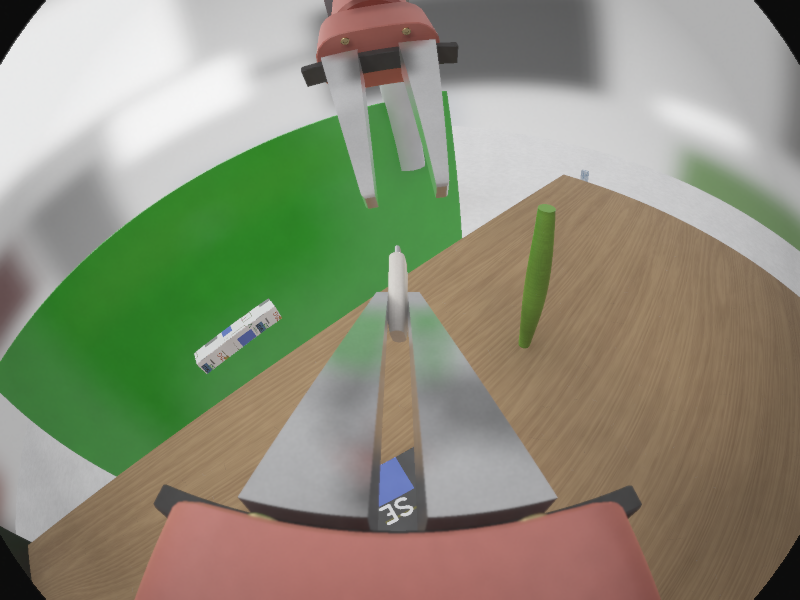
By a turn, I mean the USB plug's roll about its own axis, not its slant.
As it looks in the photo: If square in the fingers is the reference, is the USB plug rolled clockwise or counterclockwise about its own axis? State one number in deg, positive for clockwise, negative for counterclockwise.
-11.0
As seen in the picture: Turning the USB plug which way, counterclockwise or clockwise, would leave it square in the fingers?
Clockwise
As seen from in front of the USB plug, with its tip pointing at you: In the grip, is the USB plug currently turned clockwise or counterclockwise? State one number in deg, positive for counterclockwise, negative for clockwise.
-11.0
